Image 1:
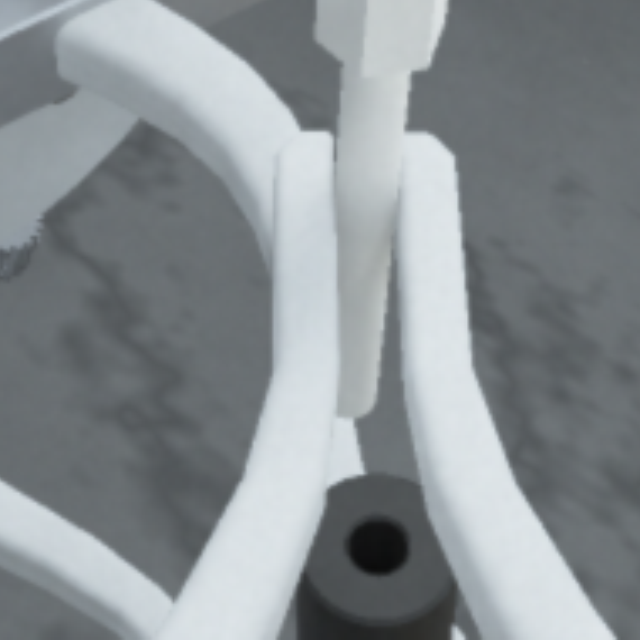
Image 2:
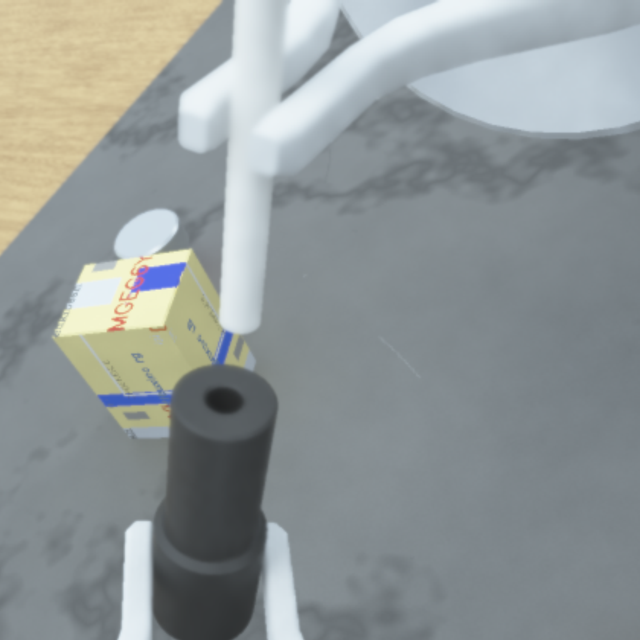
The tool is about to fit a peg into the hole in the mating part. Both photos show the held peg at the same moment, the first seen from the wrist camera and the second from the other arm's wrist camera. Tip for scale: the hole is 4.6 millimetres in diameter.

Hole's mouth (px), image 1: (377, 545)
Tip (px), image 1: (347, 394)
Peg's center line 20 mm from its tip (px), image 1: (362, 223)
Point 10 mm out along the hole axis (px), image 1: (380, 475)
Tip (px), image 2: (240, 320)
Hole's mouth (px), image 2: (224, 398)
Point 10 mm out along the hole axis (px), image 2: (231, 335)
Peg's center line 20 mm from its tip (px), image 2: (252, 144)
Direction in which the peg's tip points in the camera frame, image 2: [0.01, 0.73, 0.68]
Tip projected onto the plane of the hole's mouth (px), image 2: (227, 423)
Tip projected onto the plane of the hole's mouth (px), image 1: (345, 506)
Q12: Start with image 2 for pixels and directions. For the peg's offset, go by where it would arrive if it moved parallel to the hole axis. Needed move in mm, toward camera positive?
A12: -4 mm
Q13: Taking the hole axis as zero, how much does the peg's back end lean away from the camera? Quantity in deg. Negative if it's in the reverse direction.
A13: +0.8
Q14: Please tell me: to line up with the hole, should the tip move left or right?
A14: Left
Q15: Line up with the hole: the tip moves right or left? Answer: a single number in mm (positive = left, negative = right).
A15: +1
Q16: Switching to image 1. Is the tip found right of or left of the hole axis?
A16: Left
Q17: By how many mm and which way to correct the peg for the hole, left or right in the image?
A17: 3 mm right
